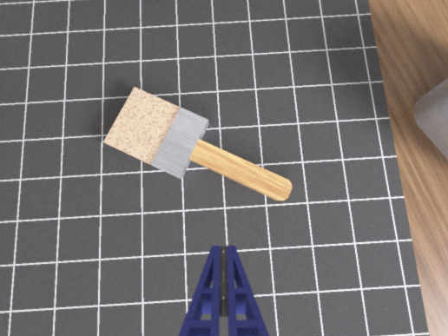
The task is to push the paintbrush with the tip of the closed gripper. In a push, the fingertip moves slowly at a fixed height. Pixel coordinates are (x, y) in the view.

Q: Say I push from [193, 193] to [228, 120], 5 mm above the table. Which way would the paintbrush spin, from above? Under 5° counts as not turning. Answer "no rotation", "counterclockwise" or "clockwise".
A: counterclockwise
